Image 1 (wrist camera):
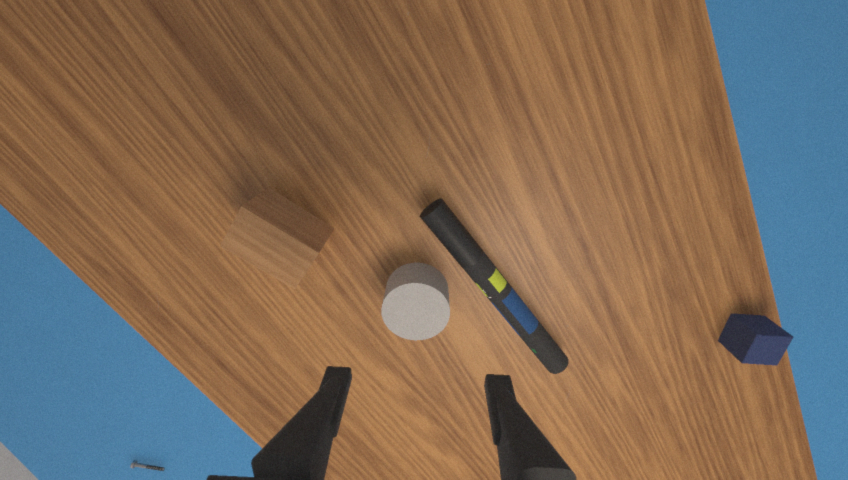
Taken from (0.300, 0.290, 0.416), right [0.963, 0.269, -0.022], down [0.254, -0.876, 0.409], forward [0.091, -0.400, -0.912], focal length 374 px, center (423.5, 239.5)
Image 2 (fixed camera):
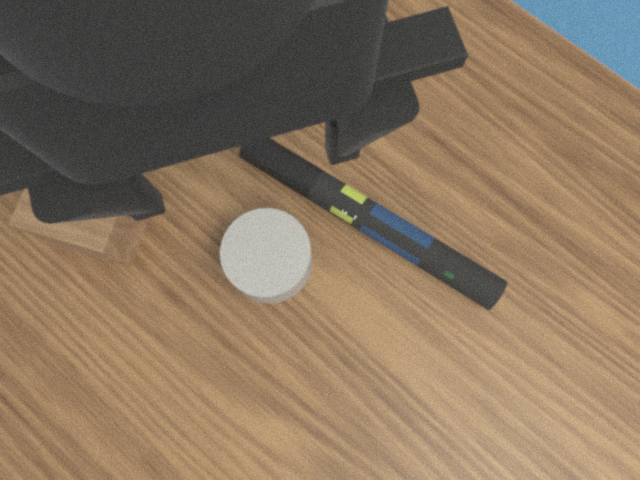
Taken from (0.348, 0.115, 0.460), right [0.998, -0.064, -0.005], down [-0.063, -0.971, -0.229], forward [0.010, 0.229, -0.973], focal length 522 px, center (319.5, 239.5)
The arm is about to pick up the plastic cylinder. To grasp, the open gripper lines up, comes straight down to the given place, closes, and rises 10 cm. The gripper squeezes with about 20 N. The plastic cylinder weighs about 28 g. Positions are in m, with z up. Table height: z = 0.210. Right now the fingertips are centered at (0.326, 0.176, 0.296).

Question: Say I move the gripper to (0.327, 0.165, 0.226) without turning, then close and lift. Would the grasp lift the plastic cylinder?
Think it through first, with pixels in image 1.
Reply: Open fingertips: (371, 301) and (464, 305)
Their height above the table: 0.016 m
Way in: clear.
The fingers overlap it by 0.008 m from their tips.
Width at the pads: 0.039 m
Once gripped, the pads press on it head-on.
Weight: about 28 g
Center of mass: (416, 300), 0.001 m horizontally from the middle of where it's gripped
The pads can hold that.
Answer: Yes
